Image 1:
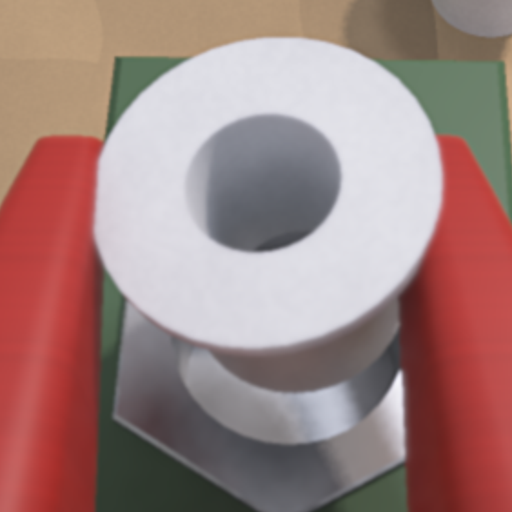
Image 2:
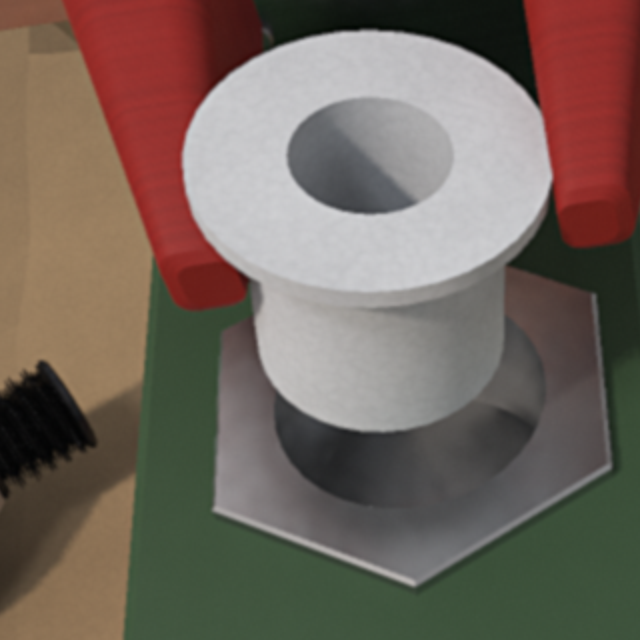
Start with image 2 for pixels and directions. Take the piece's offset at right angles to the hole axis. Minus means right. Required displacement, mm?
-1 mm
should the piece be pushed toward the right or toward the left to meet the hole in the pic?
toward the right
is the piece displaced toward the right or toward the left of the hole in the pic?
toward the left
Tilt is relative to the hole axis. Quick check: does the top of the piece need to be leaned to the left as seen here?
Yes.
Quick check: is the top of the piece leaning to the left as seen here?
No.
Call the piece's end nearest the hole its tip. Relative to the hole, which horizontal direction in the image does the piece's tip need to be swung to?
Right
